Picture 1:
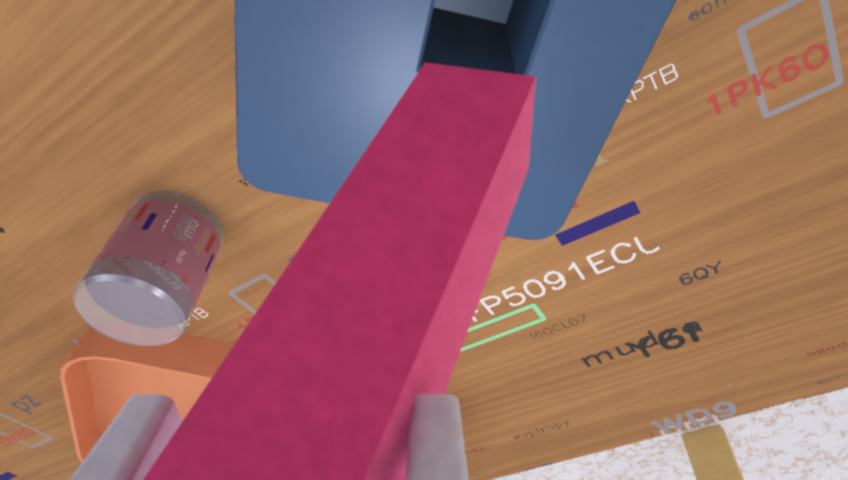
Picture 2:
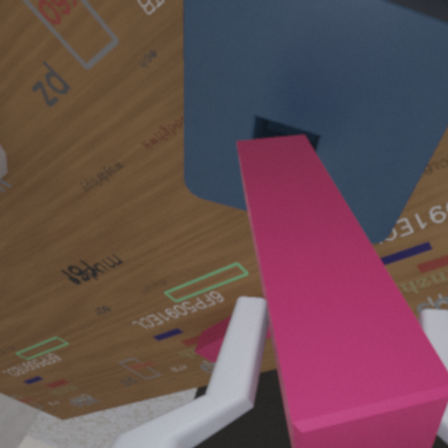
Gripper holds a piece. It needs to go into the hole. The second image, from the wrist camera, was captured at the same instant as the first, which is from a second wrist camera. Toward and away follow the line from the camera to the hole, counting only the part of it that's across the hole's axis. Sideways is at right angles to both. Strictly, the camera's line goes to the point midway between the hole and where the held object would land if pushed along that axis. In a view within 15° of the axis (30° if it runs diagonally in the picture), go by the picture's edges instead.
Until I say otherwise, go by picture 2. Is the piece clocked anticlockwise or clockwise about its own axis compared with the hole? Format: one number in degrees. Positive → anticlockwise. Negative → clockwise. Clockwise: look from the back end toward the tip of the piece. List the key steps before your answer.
Across its tip, its midline runs from (244,172) to (302,166)
Matched to the hole, that would run from (244,164) to (301,173)
So it's rolled about 15° anticlockwise
Answer: 15

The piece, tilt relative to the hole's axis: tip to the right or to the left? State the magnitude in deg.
15 degrees left

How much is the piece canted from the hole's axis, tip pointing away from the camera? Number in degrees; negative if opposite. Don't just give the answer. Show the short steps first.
Tip at (273,169)
50 mm back along its center line: (297,235)
If it were straight, that would be at (245,251)
The difference has a component of 25.5 px nearer to the camera
At about 2.36 px/mm, that's 25.5 / 2.36 = 10.8 mm
Its back end leans asin(10.8 / 50) = 12° that way, so its tip points further from the camera
Answer: 12

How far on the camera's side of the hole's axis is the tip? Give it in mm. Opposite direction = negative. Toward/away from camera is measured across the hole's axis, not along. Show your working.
Picture 2: tip at (273,169), hole at (281,156)
Picture 1: tip at (480,114), hole at (484,30)
Let g be the gap along the axis, d the offset away from picture 2's camera, and s the offset to the right in picture 2
s ≈ -1.4 mm
In picture 2 it looks 5.9 mm out along the axis: 0.5 g + 0.86 d + 0.01 s = 5.9
In picture 1 it looks 19.2 mm out along the axis: 0.37 g - 0.81 d - 0.46 s = 19.2
Solving: g = 28.7 mm, d = -9.8 mm
Answer: 9.8
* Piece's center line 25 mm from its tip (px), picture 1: (447,180)
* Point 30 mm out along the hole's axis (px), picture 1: (490,79)
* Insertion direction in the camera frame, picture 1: [0.03, -0.67, 0.74]
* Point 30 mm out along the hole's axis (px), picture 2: (270,191)
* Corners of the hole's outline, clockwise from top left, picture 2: (255,117), (319,136), (304,190), (247,173)
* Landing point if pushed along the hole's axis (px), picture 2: (284,136)
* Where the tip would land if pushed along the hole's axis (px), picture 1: (476,64)

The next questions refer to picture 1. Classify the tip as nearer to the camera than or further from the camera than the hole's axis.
Further

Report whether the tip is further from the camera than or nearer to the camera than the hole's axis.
Further
